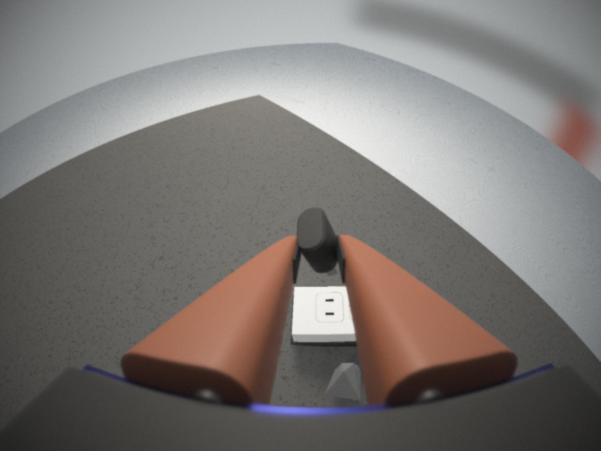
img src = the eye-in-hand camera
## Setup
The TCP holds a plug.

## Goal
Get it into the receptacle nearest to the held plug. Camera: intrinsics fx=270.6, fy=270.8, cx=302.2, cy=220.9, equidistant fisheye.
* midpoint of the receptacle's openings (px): (329, 306)
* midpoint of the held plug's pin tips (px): (332, 265)
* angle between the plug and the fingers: 57 degrees
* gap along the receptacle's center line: 68.1 mm
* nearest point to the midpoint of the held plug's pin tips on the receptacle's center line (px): (332, 259)
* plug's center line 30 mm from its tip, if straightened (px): (334, 234)
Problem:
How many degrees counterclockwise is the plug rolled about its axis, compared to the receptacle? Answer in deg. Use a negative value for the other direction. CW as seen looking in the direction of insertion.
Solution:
0
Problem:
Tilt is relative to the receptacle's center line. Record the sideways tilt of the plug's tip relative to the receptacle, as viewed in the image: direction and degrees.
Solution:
Right, 19°
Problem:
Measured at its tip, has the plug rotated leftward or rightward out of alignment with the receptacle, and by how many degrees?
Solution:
Rightward, 19°
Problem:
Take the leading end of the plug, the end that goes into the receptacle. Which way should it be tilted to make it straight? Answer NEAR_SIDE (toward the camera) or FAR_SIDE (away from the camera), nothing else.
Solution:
NEAR_SIDE
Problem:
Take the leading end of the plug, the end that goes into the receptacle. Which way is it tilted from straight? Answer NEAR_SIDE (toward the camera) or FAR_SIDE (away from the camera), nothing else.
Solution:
FAR_SIDE
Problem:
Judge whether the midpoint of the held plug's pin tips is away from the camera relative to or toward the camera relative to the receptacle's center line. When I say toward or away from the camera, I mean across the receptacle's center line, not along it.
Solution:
toward
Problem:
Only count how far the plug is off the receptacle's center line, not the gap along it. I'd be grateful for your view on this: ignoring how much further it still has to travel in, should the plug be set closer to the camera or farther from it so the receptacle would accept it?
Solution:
farther
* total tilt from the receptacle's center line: 20 degrees
